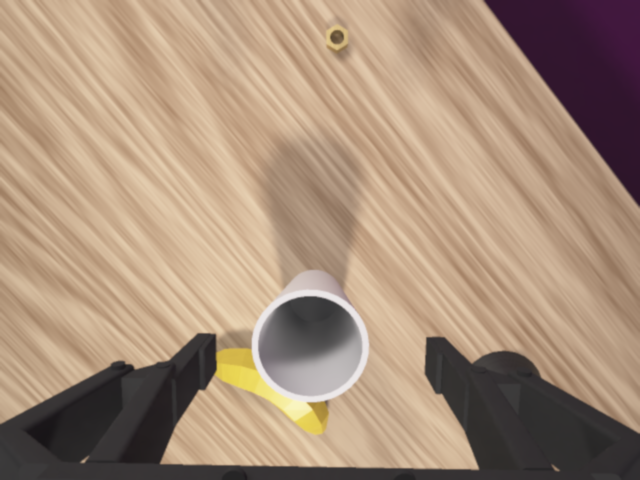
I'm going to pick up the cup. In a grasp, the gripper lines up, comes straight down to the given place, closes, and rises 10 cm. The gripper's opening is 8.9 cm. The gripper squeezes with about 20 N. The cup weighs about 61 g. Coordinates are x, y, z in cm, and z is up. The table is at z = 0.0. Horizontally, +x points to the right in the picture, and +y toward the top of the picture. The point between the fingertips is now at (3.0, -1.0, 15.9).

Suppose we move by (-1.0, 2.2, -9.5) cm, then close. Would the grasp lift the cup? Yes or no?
No

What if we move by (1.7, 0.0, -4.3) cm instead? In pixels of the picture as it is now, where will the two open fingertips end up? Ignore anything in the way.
(270, 319) and (437, 321)

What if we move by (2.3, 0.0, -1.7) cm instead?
(275, 338) and (466, 341)
